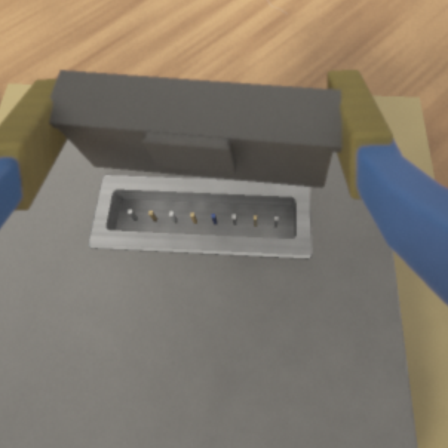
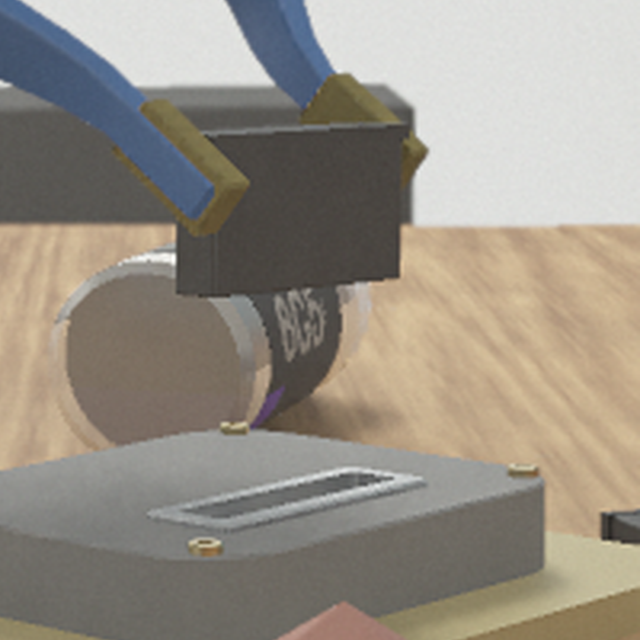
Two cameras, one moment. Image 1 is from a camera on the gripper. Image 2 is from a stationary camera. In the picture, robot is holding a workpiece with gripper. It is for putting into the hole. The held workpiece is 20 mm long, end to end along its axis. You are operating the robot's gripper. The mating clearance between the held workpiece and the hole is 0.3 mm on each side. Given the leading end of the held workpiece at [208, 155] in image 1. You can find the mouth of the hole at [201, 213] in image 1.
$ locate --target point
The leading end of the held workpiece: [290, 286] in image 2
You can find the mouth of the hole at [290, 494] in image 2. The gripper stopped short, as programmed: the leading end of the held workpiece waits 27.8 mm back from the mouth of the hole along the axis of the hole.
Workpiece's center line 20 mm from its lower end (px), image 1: [192, 106]
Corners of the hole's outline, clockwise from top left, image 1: [113, 188], [296, 196], [297, 239], [104, 230]
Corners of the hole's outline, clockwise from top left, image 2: [176, 511], [353, 471], [398, 478], [222, 519]
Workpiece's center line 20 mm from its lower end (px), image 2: [292, 130]
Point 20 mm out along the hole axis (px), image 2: [290, 342]
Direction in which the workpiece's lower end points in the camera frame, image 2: [0.00, 1.00, 0.07]
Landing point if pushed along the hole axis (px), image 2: [290, 500]
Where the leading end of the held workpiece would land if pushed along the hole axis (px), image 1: [219, 199]
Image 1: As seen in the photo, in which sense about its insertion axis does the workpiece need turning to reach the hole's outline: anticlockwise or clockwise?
anticlockwise
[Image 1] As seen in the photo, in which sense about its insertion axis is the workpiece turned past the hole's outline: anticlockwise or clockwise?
clockwise
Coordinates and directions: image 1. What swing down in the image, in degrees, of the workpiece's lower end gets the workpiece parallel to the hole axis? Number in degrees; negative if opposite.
0
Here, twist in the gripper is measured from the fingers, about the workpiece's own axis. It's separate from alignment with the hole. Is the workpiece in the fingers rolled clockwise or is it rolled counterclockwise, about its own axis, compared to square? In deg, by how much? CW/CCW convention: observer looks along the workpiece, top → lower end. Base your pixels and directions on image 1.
Clockwise, 7°
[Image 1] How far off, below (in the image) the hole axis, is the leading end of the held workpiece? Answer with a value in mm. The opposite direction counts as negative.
-2
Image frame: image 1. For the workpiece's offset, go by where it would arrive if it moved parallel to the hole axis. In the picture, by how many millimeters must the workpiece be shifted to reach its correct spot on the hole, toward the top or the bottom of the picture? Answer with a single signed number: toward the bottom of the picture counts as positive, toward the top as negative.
+2 mm
